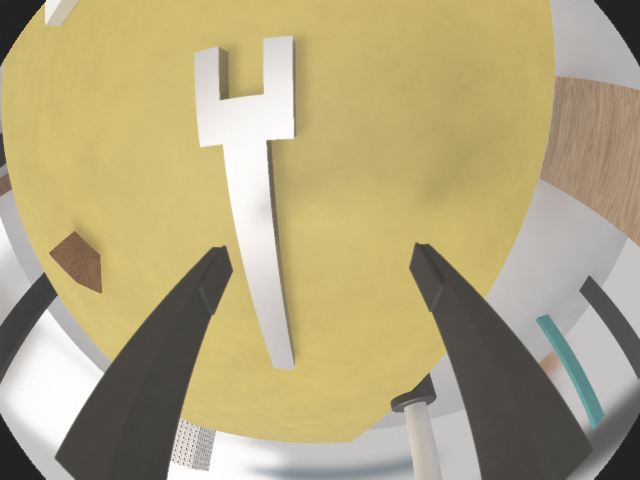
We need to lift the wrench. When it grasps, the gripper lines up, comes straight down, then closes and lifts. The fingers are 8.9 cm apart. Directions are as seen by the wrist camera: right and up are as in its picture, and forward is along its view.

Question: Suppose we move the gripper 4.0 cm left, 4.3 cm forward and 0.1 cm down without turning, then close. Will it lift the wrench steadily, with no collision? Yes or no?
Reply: Yes

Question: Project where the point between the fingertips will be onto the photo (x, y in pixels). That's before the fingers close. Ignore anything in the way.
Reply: [261, 254]
